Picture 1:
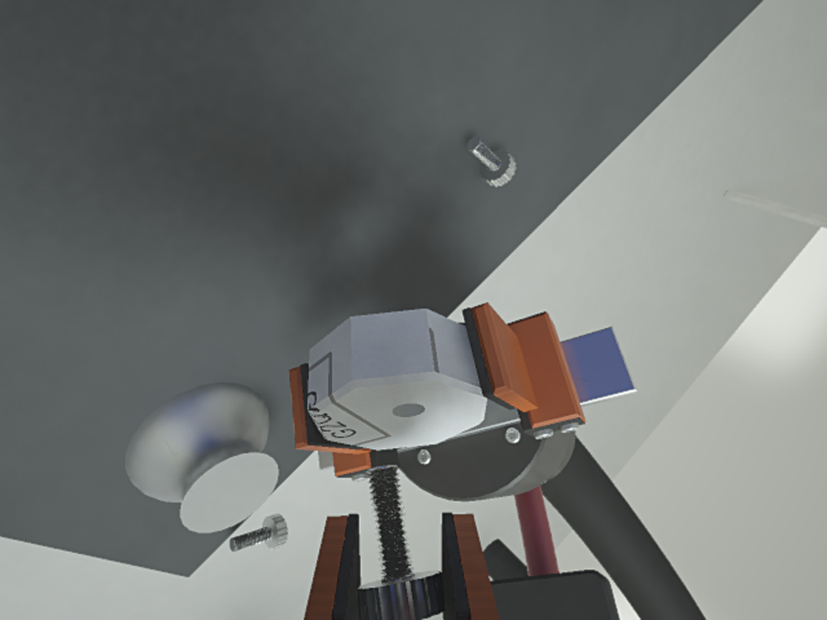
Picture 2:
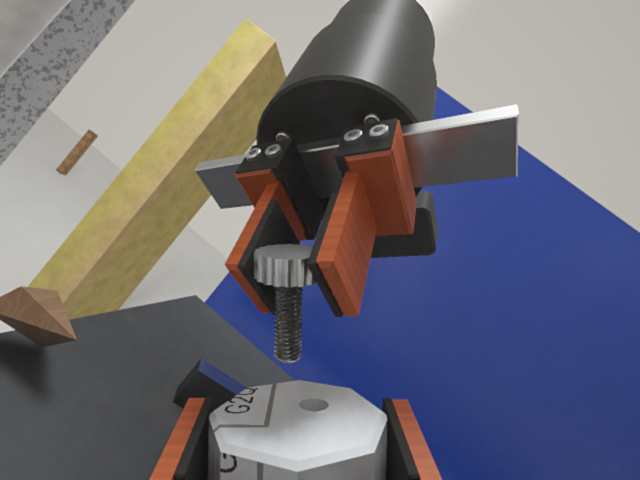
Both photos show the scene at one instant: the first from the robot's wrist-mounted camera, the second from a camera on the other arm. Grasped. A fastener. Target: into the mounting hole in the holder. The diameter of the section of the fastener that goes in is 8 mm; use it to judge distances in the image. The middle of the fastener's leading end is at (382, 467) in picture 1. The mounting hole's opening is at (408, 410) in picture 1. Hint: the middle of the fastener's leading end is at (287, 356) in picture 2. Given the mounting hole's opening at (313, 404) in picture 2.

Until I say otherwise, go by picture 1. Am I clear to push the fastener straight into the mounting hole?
Not yet. Tilt the fastener's rear end 5.0 degrees left and 10.3 degrees toward the camera, pivoting on its tip. Move the fastener 8 mm right and 2 mm toward the camera. Then guide it straight in.
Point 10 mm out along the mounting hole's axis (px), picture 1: (412, 448)
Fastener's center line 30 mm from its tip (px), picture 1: (402, 609)
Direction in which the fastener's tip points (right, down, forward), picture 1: [-0.17, -0.90, 0.41]
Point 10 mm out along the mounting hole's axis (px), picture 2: (314, 369)
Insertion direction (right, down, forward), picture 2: [-0.02, 1.00, 0.00]
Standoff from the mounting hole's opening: 13 mm
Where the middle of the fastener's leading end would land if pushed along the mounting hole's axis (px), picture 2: (287, 402)
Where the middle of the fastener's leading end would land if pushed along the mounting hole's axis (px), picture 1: (379, 416)
